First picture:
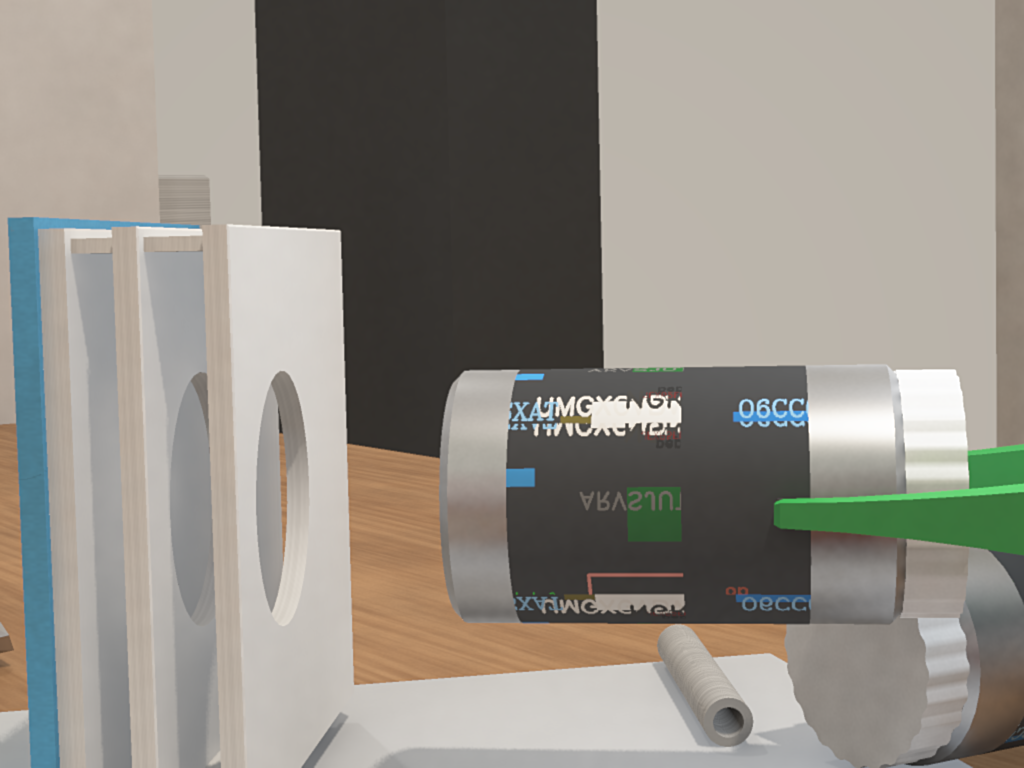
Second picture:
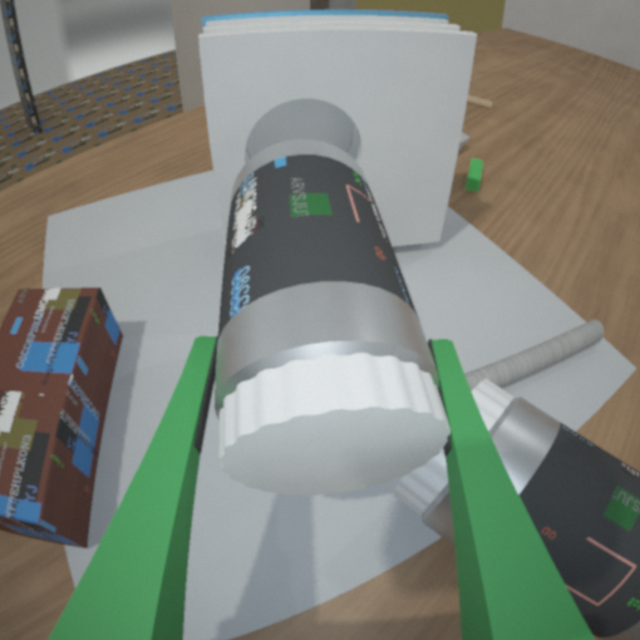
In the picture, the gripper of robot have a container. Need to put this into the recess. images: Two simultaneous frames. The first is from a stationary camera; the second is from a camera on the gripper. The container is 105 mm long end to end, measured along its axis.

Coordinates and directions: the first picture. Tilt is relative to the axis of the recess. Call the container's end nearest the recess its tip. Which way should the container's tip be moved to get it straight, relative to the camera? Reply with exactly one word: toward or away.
toward
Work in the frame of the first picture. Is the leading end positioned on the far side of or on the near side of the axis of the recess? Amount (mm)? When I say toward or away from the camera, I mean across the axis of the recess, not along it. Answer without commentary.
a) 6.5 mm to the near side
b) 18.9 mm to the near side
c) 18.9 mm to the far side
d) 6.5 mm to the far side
a
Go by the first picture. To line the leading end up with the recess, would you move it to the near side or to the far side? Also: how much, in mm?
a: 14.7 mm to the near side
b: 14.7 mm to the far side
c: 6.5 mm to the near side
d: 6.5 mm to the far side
d
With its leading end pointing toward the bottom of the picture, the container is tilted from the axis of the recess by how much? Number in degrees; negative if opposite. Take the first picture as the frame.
0
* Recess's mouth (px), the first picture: x=284, y=497
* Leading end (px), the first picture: x=459, y=496
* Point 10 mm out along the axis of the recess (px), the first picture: x=328, y=497
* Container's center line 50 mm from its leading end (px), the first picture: x=690, y=494
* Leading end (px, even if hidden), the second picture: x=300, y=199
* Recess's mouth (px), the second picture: x=304, y=154
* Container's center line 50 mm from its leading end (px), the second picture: x=312, y=289
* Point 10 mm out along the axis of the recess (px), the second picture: x=306, y=164
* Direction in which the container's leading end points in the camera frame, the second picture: [-0.13, -0.59, 0.79]
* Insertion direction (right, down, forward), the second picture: [-0.18, -0.59, 0.79]
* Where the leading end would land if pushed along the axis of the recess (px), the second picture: x=290, y=153
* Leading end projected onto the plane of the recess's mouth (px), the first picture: x=278, y=498
